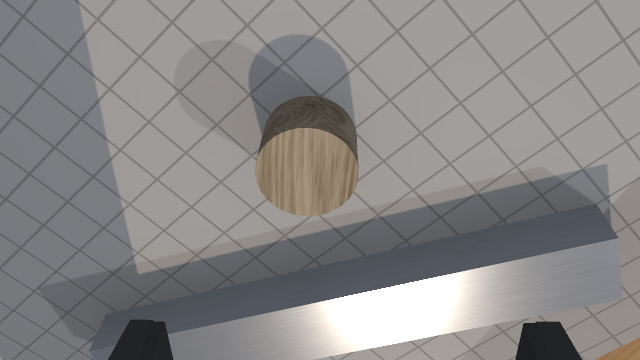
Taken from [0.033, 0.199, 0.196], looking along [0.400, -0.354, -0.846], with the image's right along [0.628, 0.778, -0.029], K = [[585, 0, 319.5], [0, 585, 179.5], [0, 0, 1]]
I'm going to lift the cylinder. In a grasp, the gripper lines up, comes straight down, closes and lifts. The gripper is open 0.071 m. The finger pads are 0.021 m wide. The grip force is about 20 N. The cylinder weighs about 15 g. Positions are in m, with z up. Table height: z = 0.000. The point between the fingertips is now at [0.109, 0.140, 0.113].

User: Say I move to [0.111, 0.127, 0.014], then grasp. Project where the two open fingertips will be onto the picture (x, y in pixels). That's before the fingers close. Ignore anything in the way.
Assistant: [215, 159] and [412, 158]

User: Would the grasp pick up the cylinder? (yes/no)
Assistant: yes
